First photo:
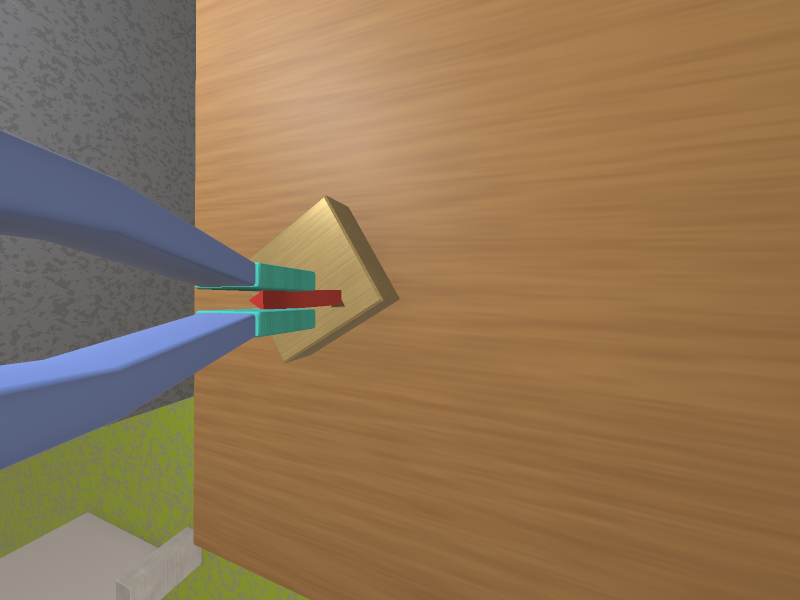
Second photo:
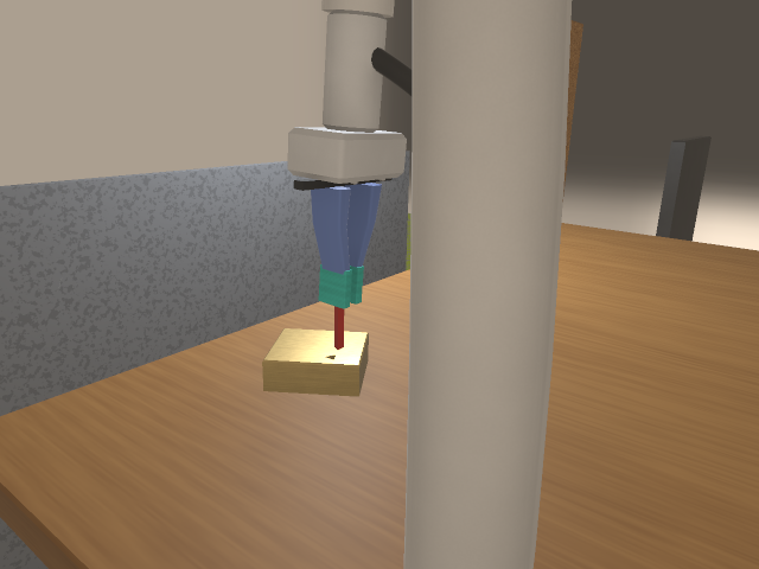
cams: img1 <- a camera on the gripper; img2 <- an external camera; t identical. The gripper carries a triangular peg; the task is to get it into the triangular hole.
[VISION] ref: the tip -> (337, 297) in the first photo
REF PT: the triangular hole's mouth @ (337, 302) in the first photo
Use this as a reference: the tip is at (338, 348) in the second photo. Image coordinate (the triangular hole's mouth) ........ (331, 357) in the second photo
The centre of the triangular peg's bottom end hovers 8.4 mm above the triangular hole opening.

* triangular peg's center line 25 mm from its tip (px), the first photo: (308, 298)
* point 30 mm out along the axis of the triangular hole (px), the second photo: (331, 322)
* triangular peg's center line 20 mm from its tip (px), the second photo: (338, 324)
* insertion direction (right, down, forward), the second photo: [-0.02, 0.95, 0.30]
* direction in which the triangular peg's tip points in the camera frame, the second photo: [-0.03, 0.95, 0.30]
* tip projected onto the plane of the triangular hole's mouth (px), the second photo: (338, 357)
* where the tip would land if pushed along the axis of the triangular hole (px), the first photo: (345, 297)
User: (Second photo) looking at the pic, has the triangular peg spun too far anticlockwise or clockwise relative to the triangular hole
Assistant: clockwise
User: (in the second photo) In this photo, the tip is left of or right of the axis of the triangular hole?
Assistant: right
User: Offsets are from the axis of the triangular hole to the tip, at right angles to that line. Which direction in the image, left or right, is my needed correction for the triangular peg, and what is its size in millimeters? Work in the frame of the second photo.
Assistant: Left, 6 mm
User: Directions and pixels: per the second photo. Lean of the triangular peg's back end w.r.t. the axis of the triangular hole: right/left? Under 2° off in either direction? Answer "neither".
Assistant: neither
